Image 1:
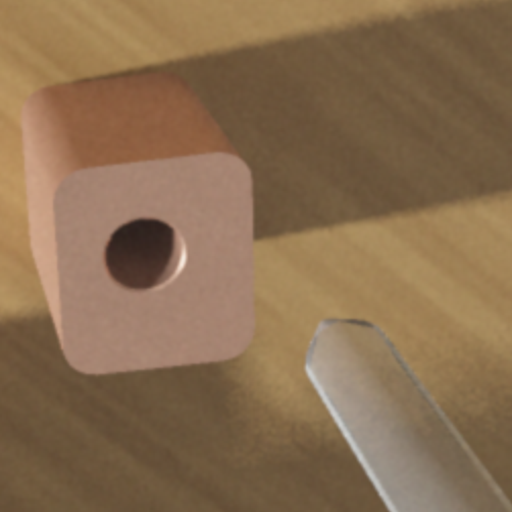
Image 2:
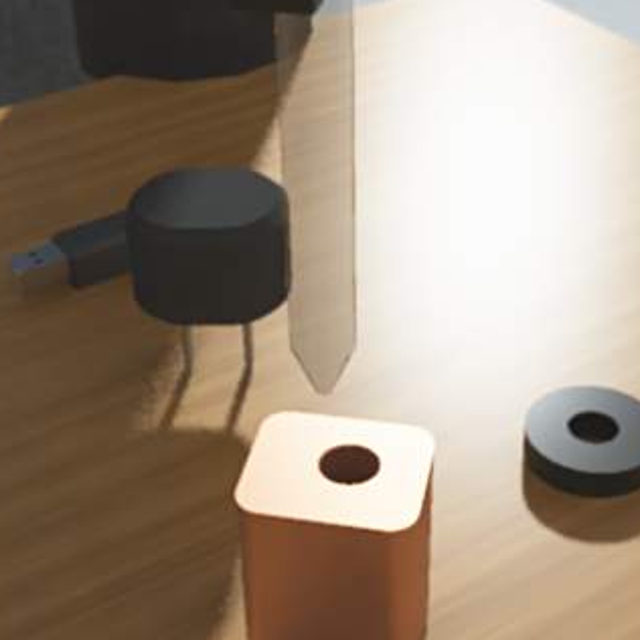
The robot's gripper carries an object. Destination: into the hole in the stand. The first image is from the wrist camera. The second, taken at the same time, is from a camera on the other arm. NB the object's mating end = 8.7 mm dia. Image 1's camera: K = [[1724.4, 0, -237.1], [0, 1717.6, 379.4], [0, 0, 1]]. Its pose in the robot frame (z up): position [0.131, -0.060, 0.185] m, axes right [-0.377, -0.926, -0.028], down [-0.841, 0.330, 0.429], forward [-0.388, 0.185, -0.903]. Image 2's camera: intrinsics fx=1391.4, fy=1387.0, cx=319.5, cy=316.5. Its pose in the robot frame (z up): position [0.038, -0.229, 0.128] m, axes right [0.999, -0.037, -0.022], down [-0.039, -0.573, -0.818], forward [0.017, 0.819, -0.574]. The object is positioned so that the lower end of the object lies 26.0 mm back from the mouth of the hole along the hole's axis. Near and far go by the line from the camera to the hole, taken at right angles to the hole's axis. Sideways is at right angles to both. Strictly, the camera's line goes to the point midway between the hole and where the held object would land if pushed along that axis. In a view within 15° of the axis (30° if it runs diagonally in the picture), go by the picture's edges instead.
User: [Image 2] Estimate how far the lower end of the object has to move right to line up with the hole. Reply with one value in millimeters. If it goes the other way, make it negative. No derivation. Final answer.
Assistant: 3.4
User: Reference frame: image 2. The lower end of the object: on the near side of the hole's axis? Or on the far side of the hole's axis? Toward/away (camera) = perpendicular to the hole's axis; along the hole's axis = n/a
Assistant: near side
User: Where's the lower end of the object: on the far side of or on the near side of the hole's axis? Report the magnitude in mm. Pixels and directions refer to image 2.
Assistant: 14.8 mm to the near side
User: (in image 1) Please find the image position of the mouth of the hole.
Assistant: (144, 255)
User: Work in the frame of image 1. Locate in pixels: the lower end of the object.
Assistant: (328, 327)
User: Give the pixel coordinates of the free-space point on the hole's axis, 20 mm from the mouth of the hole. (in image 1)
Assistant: (175, 320)
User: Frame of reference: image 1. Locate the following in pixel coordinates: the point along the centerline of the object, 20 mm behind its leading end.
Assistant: (383, 409)
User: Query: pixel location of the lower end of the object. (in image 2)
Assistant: (324, 390)
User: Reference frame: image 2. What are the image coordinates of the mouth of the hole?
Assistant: (349, 464)
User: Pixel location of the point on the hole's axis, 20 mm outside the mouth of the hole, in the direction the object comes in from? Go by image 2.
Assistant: (348, 359)
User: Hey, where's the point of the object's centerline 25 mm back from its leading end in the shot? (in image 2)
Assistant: (320, 230)
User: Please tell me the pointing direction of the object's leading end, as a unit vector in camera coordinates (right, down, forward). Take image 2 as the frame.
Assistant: [0.02, 0.82, 0.57]
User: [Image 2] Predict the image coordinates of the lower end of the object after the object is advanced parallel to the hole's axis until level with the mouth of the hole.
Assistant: (327, 532)
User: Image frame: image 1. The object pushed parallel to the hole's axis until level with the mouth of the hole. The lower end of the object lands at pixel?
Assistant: (270, 241)
